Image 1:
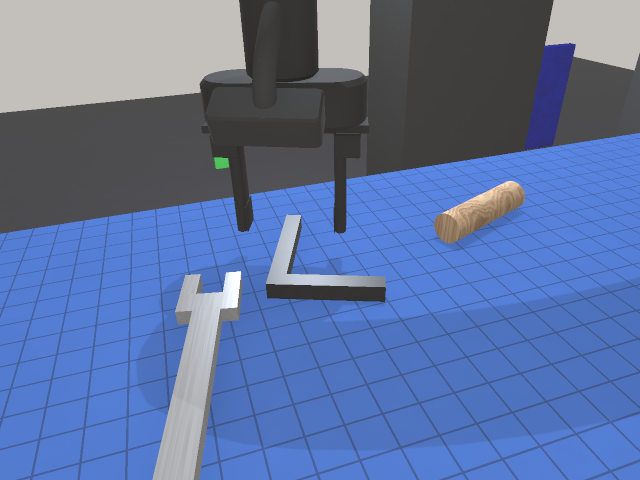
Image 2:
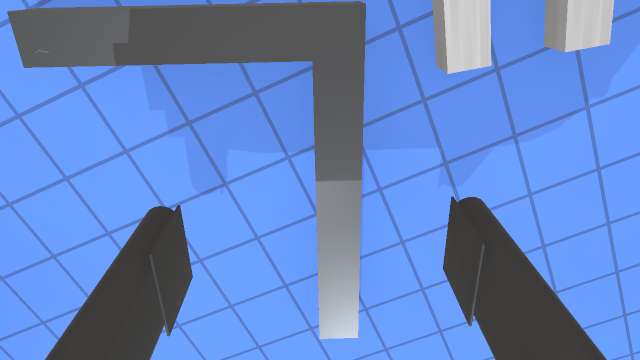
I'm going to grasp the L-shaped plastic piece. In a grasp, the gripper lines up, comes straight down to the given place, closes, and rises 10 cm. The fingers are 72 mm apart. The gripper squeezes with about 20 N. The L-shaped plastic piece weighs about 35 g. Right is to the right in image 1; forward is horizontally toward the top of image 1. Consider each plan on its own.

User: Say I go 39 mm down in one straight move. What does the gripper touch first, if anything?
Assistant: The table

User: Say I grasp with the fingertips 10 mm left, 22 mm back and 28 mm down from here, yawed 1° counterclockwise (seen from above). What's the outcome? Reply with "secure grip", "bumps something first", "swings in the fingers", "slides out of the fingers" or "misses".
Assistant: secure grip

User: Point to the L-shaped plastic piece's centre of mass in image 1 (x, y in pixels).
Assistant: [304, 265]
